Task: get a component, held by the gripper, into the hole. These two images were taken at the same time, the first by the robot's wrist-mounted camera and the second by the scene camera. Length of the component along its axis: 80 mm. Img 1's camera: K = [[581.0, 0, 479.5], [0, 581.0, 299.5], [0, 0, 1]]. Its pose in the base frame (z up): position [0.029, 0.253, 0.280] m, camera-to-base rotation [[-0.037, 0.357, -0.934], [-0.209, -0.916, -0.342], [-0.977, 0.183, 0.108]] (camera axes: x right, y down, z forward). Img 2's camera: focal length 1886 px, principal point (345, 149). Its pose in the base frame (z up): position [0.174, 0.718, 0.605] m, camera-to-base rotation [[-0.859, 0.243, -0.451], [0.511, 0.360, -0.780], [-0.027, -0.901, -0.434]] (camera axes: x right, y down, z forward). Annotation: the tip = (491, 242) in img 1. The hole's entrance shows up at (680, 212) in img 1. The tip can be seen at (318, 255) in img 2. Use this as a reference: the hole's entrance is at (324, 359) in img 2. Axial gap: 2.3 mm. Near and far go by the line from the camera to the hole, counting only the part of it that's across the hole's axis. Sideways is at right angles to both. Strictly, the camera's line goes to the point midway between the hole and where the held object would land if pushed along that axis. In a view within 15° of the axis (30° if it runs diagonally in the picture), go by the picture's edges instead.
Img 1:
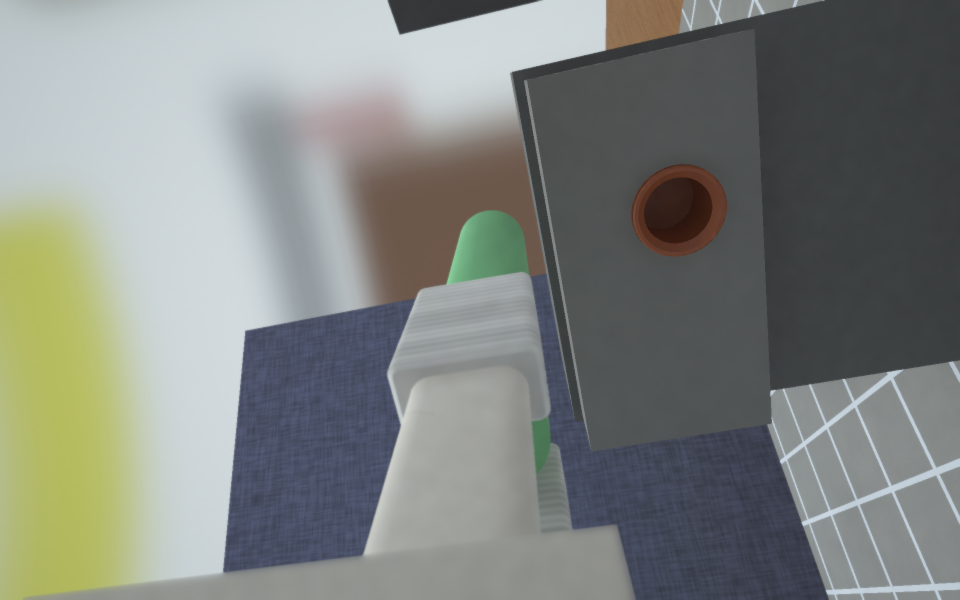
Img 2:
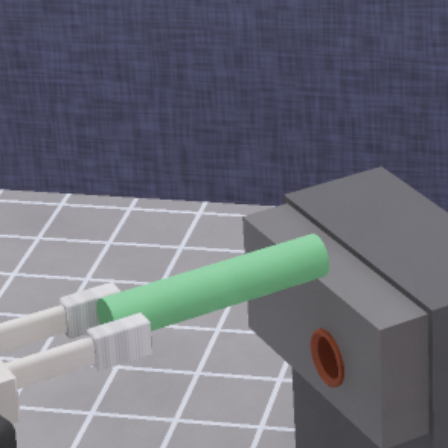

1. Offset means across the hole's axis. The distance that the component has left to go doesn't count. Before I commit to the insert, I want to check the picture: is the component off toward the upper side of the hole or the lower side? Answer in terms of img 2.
It's off toward the upper side in the picture.

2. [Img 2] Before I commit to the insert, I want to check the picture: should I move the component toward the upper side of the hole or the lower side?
Move it toward the lower side in the picture.

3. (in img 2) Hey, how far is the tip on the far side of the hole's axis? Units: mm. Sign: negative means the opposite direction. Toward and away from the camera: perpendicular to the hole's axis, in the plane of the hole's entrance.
-27

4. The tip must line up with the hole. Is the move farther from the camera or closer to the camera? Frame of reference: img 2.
farther
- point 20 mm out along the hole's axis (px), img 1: (708, 234)
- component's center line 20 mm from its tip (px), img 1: (490, 268)
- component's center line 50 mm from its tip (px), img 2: (188, 295)
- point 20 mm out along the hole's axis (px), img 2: (275, 375)
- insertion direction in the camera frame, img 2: [0.86, -0.24, 0.45]
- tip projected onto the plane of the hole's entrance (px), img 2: (323, 253)
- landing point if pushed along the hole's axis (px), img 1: (491, 240)

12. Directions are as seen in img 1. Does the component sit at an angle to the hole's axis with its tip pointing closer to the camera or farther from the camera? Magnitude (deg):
0 degrees
